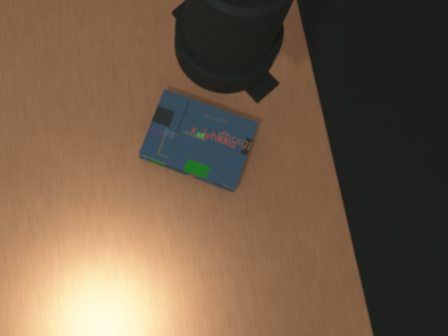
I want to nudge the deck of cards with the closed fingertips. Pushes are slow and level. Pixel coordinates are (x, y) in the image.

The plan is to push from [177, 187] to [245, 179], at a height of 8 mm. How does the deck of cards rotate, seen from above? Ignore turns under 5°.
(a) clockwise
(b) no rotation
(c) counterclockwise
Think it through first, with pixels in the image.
In the image, it goes mostly right.
The center of mass is at [198, 140].
The push's line passes below the center of mass.
Pushing right, below the center of mass, turns it counterclockwise.
Answer: c
